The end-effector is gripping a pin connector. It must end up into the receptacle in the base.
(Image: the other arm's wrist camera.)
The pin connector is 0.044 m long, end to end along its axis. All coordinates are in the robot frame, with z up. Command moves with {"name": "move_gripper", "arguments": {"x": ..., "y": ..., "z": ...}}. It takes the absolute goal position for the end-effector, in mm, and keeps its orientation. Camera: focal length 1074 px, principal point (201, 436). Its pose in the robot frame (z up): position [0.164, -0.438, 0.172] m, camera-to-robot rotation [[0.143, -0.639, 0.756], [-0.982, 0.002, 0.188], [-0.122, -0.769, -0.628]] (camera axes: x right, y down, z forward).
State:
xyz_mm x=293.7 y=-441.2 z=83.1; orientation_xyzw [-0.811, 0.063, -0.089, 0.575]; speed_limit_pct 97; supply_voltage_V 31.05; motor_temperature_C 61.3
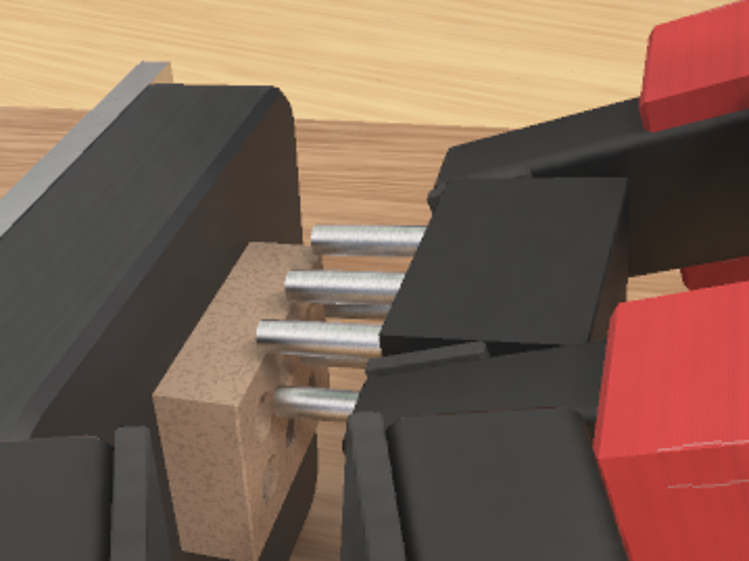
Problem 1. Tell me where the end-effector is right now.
x=293.7 y=-441.2 z=83.1

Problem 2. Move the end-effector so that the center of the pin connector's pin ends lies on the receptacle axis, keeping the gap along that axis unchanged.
{"name": "move_gripper", "arguments": {"x": 291.5, "y": -440.7, "z": 69.0}}

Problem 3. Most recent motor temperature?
61.3 C

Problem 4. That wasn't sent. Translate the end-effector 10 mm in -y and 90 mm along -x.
{"name": "move_gripper", "arguments": {"x": 203.7, "y": -451.2, "z": 83.1}}
